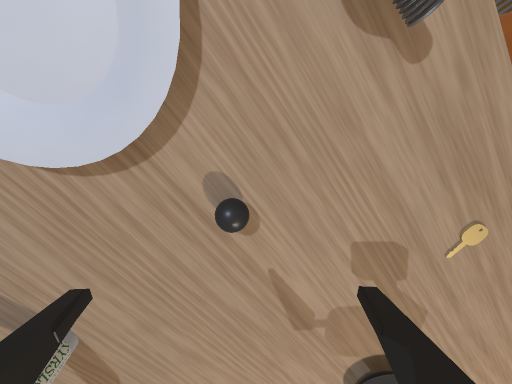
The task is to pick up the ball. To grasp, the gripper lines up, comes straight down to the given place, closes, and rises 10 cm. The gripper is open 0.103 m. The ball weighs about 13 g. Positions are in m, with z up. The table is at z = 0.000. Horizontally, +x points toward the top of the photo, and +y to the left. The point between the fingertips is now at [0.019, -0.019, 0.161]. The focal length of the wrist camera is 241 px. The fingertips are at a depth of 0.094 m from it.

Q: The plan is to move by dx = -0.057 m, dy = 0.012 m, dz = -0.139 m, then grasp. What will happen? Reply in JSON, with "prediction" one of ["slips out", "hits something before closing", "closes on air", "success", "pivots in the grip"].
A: {"prediction": "slips out"}

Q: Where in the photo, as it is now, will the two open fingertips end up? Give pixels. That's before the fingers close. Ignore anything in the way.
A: [178, 228] and [280, 227]

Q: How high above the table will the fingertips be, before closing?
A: 0.022 m
